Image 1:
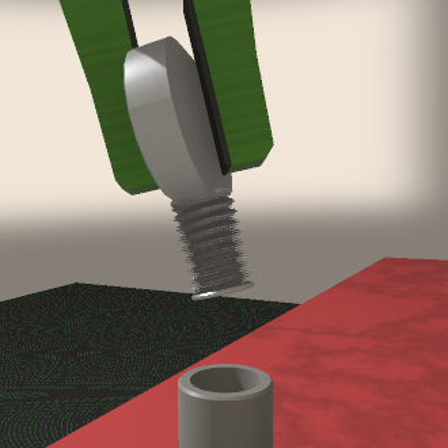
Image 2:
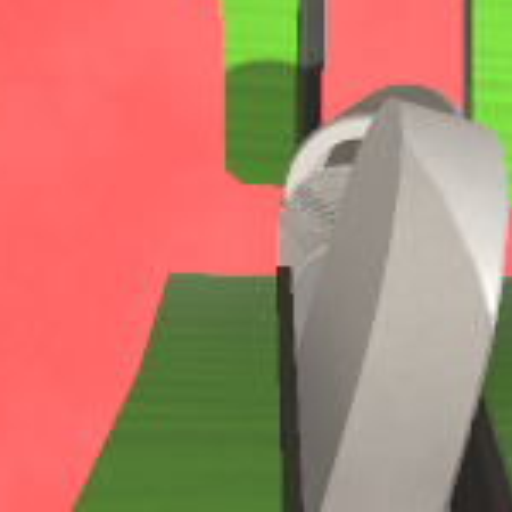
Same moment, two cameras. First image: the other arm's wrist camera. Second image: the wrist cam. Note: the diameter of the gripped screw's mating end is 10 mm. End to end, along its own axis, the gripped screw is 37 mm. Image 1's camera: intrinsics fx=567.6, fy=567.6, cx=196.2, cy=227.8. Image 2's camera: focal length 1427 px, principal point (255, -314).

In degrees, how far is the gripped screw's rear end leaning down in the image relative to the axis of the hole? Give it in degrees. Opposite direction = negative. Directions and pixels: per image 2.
+10.3
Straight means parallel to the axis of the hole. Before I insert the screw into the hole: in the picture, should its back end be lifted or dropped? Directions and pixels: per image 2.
Lifted
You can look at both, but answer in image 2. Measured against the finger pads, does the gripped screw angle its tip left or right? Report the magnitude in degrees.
0.0°
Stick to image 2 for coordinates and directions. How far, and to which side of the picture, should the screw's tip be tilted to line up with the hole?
11.4° to the right
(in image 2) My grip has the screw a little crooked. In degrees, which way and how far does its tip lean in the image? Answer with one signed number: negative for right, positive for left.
11.4°
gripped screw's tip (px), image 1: (223, 293)
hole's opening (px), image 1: (225, 379)
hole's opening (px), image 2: (365, 205)
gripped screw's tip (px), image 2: (343, 227)
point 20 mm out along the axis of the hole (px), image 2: (327, 250)
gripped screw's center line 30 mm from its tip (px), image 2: (374, 430)
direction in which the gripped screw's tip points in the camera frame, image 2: [0.01, 0.01, 1.00]
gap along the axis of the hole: 13.4 mm
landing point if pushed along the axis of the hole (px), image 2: (366, 199)
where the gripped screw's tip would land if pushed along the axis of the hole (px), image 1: (224, 380)
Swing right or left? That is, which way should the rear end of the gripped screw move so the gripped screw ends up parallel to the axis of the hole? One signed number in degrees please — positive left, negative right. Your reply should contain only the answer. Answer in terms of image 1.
-12.4
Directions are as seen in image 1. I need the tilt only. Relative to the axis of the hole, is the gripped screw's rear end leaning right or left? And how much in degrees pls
left, 12.4°
